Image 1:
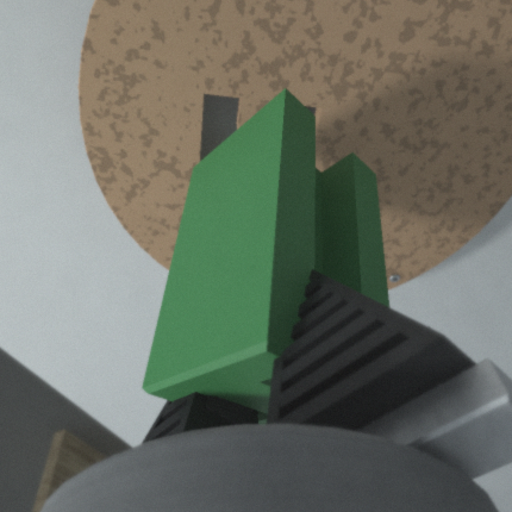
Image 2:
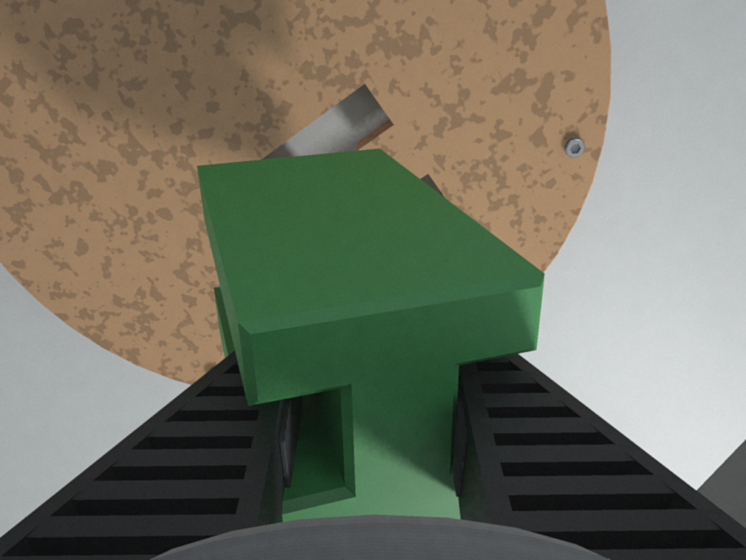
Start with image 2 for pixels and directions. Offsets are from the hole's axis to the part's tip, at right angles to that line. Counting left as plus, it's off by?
10.8 mm
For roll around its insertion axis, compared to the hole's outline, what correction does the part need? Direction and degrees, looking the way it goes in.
Counterclockwise 35.1°
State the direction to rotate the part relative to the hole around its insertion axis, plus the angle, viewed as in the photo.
counterclockwise, 35.1°
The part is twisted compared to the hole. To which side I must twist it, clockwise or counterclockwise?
Counterclockwise
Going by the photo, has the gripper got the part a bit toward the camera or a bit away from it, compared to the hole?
A bit away from the camera, 3.3 mm.
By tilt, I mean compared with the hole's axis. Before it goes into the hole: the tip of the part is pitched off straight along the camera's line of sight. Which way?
Away from the lens
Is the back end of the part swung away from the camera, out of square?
No
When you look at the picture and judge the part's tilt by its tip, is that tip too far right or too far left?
The tip is too far left.
